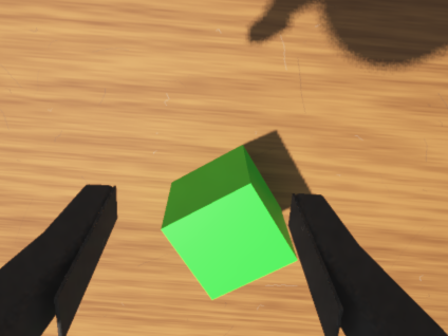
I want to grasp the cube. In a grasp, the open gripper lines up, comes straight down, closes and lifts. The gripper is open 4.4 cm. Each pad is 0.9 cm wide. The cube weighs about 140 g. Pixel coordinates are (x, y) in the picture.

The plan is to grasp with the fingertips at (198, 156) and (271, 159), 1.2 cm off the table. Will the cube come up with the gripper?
No.
